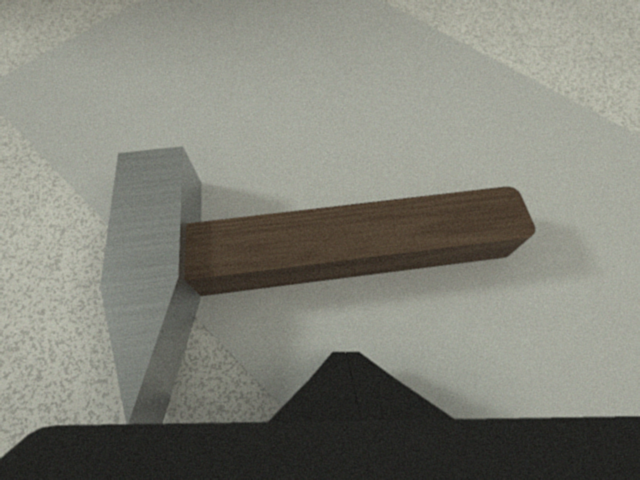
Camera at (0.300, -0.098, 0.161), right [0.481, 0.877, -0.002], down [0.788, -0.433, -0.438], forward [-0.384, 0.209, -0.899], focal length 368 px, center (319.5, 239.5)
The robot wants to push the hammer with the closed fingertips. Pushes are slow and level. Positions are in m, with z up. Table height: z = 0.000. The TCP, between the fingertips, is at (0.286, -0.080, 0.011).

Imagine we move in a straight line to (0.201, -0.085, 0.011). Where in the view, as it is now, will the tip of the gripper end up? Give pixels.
(245, 202)

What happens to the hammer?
It slides, and turns counterclockwise by about 45° (seen from above).
